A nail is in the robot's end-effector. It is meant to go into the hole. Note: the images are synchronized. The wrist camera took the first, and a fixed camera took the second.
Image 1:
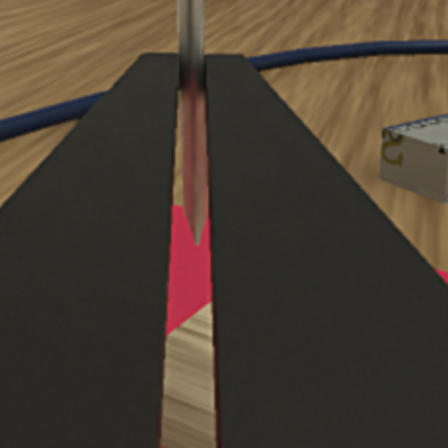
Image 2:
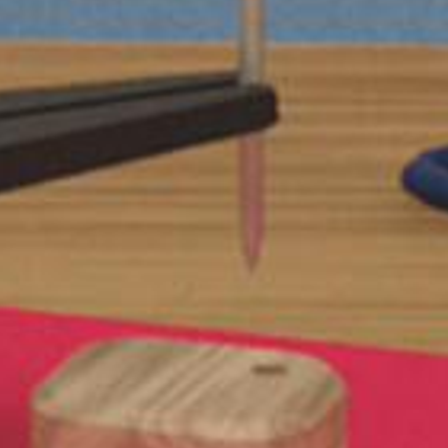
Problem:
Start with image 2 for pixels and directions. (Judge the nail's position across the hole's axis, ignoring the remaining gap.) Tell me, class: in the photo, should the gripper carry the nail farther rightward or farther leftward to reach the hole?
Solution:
It should carry it farther rightward.
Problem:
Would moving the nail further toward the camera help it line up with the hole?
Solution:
Yes
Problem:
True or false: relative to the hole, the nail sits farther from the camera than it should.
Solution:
True
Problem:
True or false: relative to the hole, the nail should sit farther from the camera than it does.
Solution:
False
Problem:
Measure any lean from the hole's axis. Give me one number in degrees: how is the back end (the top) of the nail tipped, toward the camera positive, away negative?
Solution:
-2°
